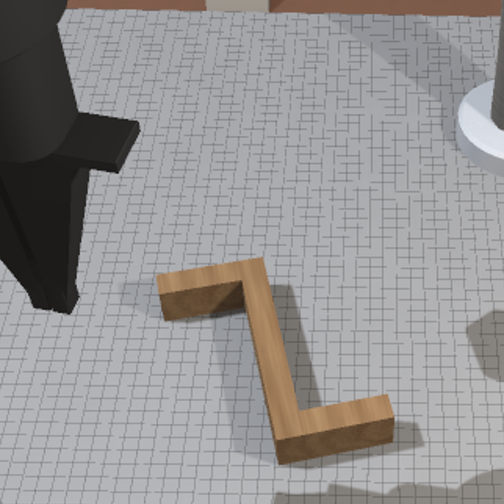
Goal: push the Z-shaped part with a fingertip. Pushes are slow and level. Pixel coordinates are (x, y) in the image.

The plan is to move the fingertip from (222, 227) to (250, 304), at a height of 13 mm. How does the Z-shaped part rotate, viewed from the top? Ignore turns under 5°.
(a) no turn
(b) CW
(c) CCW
a
